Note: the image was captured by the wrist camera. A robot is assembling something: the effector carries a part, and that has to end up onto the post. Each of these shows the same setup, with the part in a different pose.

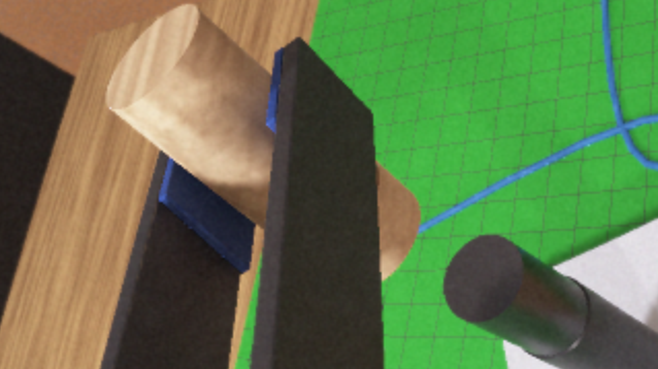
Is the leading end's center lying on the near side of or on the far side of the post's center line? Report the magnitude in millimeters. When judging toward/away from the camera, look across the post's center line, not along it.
far side, 5.9 mm
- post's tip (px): (482, 278)

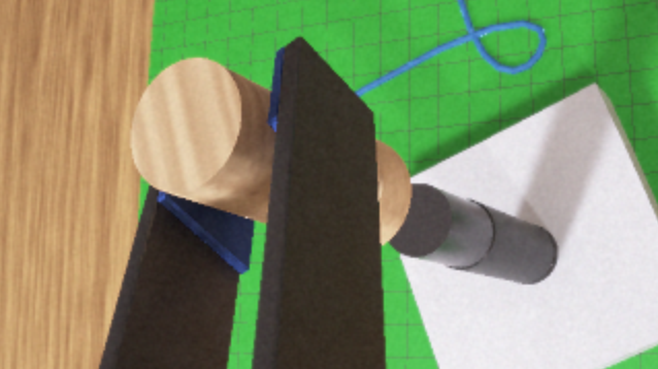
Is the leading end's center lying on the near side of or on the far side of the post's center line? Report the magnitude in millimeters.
near side, 11.5 mm
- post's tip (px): (416, 220)

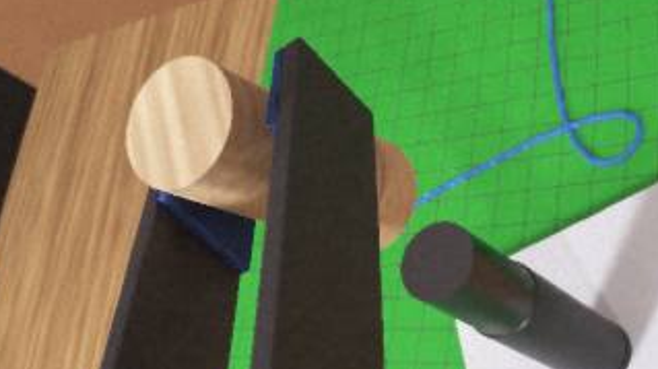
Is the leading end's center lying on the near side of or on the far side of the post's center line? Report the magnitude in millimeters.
near side, 0.4 mm
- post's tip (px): (436, 261)
